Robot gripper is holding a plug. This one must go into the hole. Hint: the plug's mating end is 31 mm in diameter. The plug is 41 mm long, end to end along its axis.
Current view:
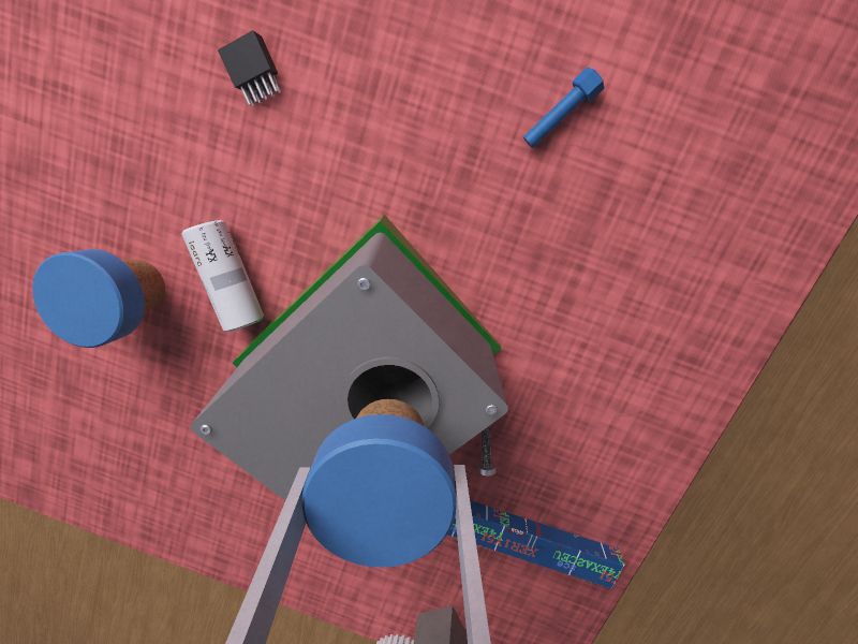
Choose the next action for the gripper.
Tilt the plug's back end 5° further from the camera, pivoting on its leading end. Move the plug 1.2 mm to the left and 6.3 mm nearer to the camera. Then push it straight in.
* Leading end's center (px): (389, 430)
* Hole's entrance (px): (390, 402)
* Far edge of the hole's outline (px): (385, 436)
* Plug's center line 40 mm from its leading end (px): (379, 506)
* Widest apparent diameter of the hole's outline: 85 px
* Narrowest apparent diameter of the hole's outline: 72 px
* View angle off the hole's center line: 33°
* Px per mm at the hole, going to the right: 2.7
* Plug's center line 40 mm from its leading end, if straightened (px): (377, 516)
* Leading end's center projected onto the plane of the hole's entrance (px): (391, 416)
